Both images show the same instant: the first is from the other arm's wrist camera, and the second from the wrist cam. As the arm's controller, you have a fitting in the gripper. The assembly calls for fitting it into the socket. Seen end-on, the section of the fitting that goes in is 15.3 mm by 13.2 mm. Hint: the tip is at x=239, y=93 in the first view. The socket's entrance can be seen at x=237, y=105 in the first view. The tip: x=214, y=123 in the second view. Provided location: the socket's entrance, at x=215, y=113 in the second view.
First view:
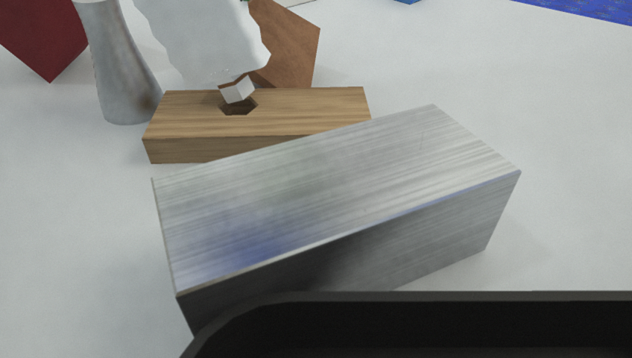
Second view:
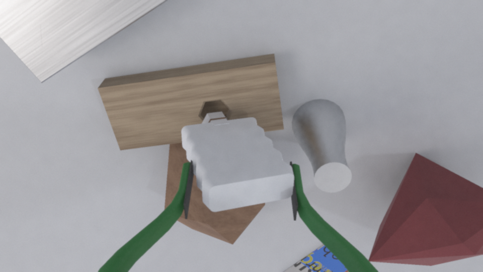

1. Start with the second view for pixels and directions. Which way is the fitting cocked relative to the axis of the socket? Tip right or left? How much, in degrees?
17.9 degrees left

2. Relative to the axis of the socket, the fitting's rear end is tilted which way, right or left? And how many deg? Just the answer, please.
17.9 degrees right

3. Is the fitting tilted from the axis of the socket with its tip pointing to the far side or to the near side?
Far side

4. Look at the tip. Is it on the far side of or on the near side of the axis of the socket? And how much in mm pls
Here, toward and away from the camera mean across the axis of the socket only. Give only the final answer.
4 mm to the far side

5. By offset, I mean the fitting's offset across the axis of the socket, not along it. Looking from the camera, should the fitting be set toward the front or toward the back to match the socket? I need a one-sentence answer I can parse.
It should be set toward the front.

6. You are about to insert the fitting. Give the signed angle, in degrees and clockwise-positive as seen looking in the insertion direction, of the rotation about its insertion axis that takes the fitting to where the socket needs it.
-10.1°
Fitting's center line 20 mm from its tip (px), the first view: x=217, y=51
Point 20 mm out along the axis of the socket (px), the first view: x=230, y=60
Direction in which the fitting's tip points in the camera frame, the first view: [0.32, 0.70, 0.64]
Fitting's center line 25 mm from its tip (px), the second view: x=227, y=146
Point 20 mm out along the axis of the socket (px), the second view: x=212, y=133
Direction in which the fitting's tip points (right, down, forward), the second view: [-0.29, -0.46, 0.84]
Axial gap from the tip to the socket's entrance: 3 mm
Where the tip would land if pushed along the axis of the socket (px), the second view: x=215, y=120
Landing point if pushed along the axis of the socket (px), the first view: x=240, y=100

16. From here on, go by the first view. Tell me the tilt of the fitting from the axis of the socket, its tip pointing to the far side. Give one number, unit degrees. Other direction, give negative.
-4.6

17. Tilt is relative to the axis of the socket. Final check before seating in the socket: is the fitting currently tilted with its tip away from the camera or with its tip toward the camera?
It is tilted with its tip 4.6° toward the camera.
